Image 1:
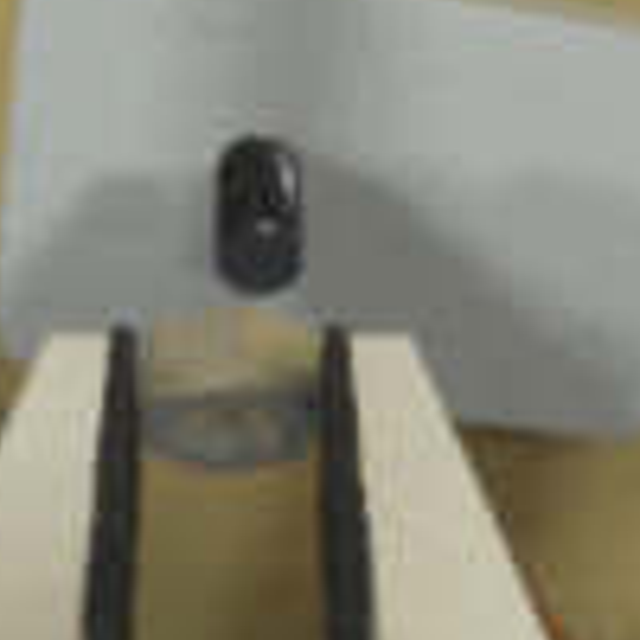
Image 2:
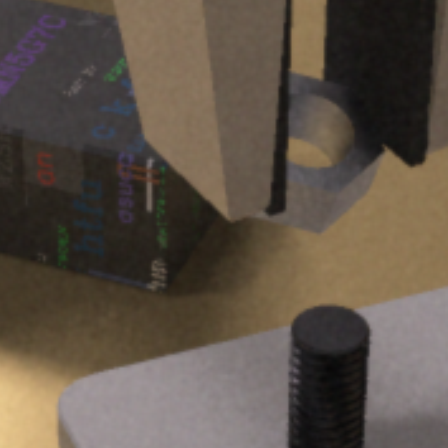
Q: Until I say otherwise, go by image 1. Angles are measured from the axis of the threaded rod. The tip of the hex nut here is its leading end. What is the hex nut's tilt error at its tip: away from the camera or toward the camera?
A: The tip is off by 22° toward the camera.

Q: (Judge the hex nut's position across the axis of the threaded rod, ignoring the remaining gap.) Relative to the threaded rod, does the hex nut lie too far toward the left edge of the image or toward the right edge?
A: It lies too far toward the left edge.

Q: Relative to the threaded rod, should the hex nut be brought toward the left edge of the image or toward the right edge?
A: It should be brought toward the right edge.

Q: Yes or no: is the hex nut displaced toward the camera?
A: Yes

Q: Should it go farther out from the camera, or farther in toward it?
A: Farther out from the camera, 4 mm.
